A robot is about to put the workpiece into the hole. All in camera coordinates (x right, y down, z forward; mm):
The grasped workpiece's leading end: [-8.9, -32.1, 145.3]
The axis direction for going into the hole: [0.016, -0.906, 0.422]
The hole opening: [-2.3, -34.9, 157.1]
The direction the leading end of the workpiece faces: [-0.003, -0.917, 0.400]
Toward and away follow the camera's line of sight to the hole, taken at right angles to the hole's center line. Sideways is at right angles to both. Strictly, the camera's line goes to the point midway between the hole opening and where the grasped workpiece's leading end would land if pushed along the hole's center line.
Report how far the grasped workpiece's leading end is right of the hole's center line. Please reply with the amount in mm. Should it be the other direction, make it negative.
-7.1
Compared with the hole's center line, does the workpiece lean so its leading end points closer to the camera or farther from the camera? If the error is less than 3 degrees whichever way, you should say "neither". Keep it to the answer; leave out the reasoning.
neither
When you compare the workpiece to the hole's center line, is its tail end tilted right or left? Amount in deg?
1 degree right
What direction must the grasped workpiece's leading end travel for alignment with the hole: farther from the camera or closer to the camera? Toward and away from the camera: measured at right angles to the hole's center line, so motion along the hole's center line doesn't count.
farther
